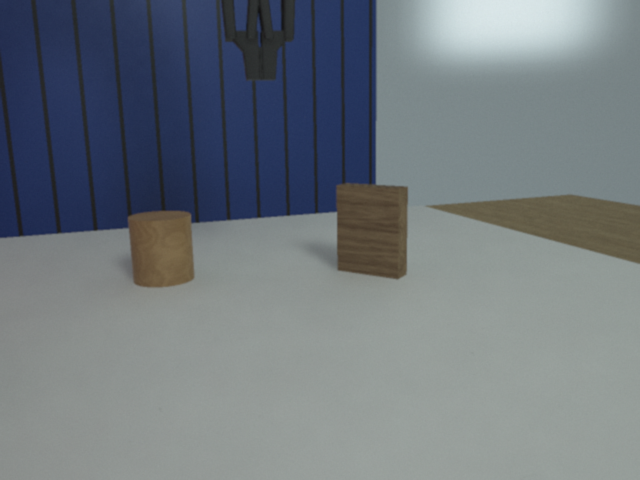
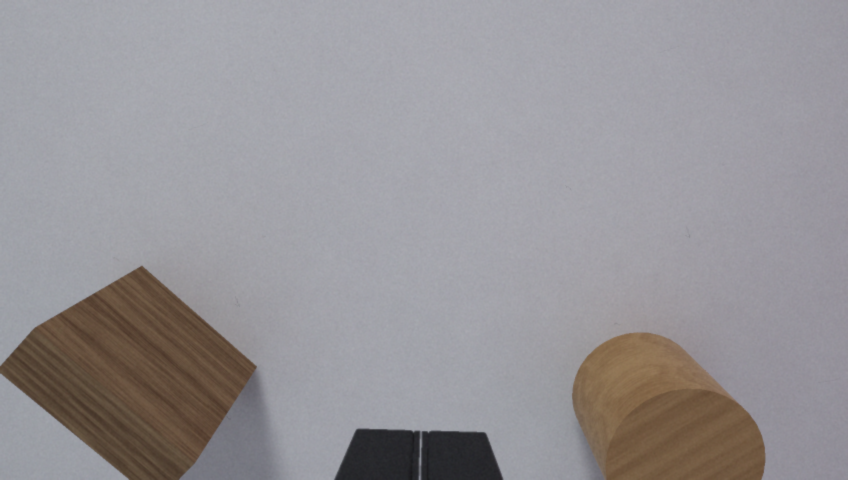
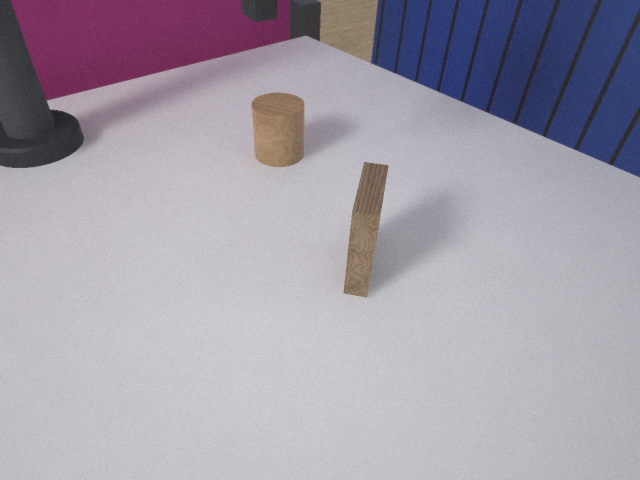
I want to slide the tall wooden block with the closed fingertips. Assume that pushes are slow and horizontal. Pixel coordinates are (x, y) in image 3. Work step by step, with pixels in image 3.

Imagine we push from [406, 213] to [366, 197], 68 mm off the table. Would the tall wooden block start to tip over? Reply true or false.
Center of mass: [365, 230]
The push is 68 mm up, and the edge of the base is 10 mm past the center of mass.
Tipping takes table friction over about 0.1, and most tables have more.
Answer: true
